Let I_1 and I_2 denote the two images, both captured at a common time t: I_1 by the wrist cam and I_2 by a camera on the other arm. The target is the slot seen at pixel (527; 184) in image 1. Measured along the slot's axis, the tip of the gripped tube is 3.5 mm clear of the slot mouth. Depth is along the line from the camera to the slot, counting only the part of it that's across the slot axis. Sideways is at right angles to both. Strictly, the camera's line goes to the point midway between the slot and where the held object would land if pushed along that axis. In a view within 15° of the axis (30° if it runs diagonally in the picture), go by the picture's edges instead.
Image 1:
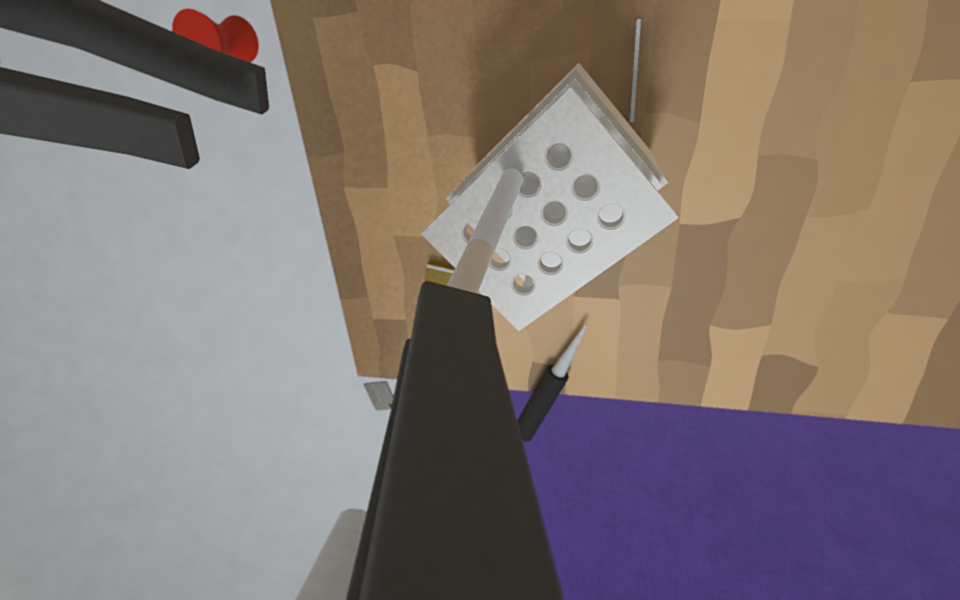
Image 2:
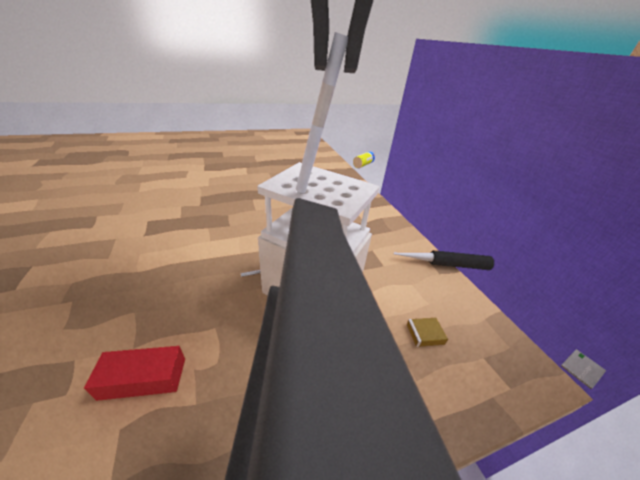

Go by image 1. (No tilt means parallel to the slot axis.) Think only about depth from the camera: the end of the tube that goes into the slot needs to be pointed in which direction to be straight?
Away from the camera
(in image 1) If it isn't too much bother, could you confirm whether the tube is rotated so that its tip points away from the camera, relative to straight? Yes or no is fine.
No
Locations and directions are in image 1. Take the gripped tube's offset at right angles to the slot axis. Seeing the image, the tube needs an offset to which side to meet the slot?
The right
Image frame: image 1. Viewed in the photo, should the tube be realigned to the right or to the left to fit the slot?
Right
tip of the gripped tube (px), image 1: [512, 177]
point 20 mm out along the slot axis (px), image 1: [521, 199]
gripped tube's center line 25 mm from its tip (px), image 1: [498, 210]
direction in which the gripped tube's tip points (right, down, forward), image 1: [0.25, -0.63, 0.73]
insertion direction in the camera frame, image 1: [0.20, -0.48, 0.85]
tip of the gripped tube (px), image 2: [300, 190]
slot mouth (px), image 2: [302, 190]
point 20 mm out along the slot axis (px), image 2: [303, 167]
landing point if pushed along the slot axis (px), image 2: [300, 194]
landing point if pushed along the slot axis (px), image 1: [513, 175]
